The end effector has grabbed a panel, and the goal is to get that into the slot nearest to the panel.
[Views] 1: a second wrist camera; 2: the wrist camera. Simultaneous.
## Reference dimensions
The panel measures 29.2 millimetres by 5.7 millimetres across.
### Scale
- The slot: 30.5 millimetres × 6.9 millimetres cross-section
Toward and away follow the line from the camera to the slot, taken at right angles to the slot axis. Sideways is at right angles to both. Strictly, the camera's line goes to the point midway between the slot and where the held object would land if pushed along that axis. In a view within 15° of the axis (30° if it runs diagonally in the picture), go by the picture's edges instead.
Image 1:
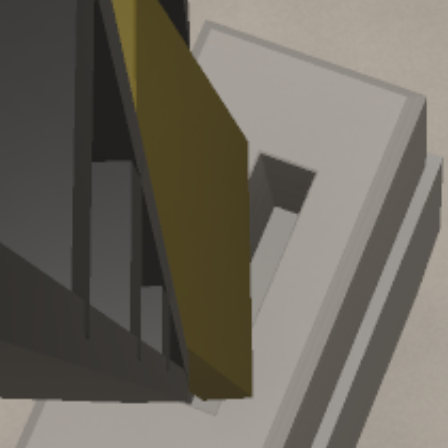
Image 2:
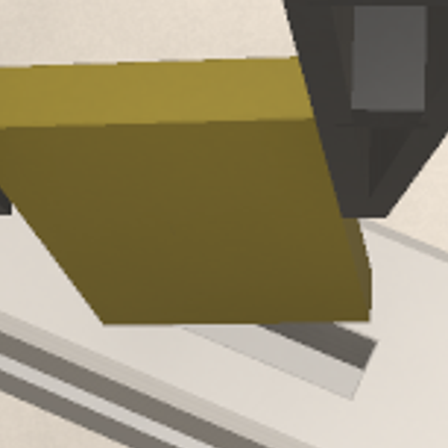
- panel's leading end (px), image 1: [226, 270]
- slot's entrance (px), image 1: [237, 280]
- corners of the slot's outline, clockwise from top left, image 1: [260, 152], [315, 171], [214, 413], [157, 392]
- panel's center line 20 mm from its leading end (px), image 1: [171, 210]
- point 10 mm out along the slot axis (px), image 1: [224, 247]
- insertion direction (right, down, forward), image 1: [0.03, 0.17, 0.99]
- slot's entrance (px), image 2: [237, 315]
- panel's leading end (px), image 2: [238, 300]
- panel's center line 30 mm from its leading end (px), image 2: [163, 148]
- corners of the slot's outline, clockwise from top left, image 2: [127, 235], [376, 341], [350, 397], [100, 290]
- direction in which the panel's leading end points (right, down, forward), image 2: [0.09, 0.28, 0.95]
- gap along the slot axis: 2 mm
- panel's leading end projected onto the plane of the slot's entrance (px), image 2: [241, 307]
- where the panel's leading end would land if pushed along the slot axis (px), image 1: [229, 277]

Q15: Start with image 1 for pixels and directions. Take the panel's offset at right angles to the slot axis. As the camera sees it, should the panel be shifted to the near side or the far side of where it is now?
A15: the near side

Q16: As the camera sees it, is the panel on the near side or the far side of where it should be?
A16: the far side

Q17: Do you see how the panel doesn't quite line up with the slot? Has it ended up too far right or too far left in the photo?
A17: It's ended up too far left.

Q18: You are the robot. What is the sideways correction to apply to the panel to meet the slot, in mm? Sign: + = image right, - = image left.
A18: +1 mm

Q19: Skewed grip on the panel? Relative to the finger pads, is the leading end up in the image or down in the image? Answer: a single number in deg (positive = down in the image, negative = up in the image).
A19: -4

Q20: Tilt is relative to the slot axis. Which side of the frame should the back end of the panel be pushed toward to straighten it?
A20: Right

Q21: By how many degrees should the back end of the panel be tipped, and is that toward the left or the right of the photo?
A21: 8°, toward the right.

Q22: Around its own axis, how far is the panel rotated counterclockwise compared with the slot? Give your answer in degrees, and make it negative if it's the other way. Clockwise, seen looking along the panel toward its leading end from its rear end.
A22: 23

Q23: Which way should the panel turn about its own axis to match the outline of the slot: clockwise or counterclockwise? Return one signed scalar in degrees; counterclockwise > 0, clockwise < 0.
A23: -23

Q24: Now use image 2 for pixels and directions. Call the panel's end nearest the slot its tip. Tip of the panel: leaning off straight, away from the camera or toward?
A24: Toward

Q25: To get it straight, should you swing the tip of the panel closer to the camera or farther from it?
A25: farther
